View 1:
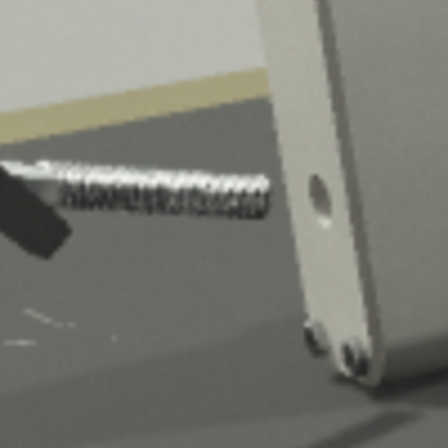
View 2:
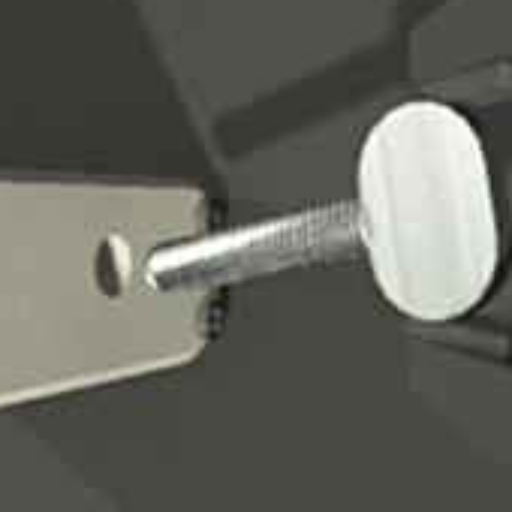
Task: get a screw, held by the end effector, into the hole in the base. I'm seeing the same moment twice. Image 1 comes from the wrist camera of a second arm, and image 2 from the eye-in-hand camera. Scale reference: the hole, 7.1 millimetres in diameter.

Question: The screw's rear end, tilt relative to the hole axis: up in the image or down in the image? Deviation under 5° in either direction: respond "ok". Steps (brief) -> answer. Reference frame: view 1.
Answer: Tip at (260, 198)
30 mm back along its center line: (47, 184)
If it were straight, that would be at (35, 245)
The difference has a component of 56.2 px up in the image
At about 8.02 px/mm, that's 56.2 / 8.02 = 7.0 mm
Its rear end leans asin(7.0 / 30) = 13° that way, so its tip points down in the image
Answer: Up
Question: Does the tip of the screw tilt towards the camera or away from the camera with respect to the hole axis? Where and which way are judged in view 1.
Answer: Away
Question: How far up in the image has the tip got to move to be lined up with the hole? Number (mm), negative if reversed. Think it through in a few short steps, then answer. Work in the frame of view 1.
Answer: Tip at (260, 198), hole at (320, 200)
Gap along the axis ≈ 8.4 mm
Pushed straight in, it lands at (318, 186)
Its miss has a component of 13.9 px up in the image
Scale that way ≈ 7.3 px/mm
Offset = 13.9 / 7.3 = 1.9 mm
Answer: -1.9
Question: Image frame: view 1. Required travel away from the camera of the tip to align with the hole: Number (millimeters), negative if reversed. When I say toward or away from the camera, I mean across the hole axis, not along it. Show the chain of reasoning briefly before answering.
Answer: View 1: tip at (260, 198), hole at (320, 200)
View 2: tip at (163, 268), hole at (112, 266)
Let g be the gap along the axis, d the offset away from view 1's camera, and s the offset downward in view 1
s ≈ -1.9 mm
In view 1 it looks 7.7 mm out along the axis: 0.94 g + 0.35 d = 7.7
In view 2 it looks 0.1 mm across the axis (down is positive): 0.96 d - 0.28 s = 0.1
Solving: g = 8.4 mm, d = -0.5 mm
Answer: 0.5
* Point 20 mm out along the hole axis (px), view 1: (179, 230)
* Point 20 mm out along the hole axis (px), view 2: (263, 270)
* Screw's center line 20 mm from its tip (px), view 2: (294, 241)
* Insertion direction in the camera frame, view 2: [-0.95, 0.00, 0.32]
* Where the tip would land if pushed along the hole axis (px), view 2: (103, 266)
